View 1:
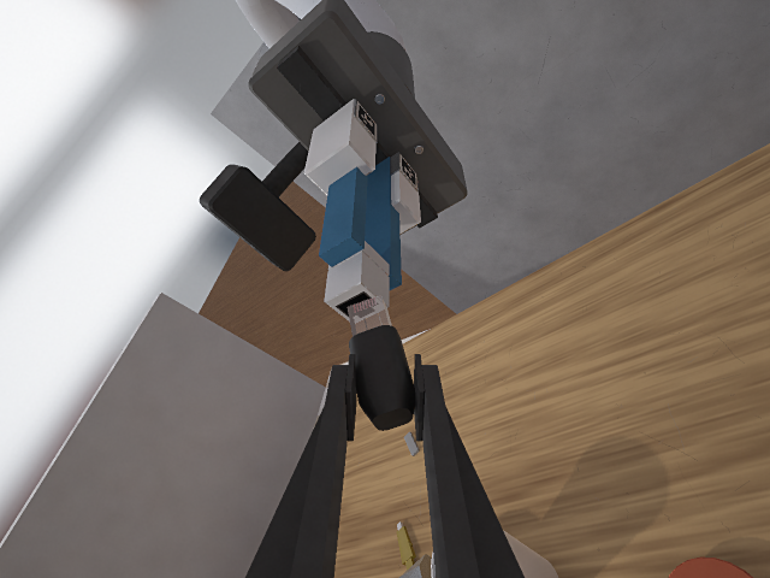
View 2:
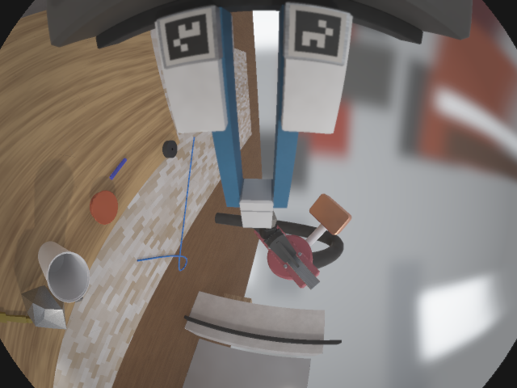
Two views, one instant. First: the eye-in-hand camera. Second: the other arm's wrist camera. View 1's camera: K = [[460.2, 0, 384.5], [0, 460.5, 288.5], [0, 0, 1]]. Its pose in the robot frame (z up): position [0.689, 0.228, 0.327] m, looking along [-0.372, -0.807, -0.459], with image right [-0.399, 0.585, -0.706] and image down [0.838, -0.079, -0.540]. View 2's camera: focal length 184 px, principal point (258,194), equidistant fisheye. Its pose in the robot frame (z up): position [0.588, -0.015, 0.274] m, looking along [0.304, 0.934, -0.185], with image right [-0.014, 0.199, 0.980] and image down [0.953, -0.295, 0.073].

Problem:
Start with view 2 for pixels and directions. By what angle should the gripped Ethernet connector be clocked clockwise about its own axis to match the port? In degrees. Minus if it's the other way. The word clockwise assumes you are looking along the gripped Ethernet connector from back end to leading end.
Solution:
-20
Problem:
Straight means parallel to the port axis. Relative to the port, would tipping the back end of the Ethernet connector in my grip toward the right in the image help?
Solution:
Yes
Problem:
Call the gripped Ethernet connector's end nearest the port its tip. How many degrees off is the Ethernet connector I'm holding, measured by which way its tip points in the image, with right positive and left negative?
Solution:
3°
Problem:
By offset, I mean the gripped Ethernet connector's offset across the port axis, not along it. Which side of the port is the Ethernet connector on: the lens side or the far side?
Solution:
the far side
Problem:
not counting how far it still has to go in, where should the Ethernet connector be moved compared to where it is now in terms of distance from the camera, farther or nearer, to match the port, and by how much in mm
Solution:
nearer, 11.5 mm
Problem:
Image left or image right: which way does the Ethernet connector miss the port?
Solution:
Image right
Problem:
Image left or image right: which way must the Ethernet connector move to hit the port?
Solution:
Image left
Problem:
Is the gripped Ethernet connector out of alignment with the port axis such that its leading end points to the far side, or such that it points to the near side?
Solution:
near side
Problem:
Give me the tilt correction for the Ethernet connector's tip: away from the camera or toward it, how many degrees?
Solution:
Away from the camera, 11°
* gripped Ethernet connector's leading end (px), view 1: (367,306)
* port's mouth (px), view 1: (356,305)
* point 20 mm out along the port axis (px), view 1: (354,350)
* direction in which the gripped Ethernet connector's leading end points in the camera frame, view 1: [-0.19, -0.66, 0.72]
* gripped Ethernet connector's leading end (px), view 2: (269,213)
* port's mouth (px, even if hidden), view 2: (257,216)
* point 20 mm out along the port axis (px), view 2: (258,232)
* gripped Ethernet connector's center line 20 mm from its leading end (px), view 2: (267,223)
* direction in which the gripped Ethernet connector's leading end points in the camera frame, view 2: [0.04, -0.52, -0.86]
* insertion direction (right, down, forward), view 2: [-0.01, -0.67, -0.74]
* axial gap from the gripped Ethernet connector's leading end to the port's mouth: 0.0123 m
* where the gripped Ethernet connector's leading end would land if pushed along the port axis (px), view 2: (270,202)
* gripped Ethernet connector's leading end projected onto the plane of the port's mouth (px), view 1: (368,279)
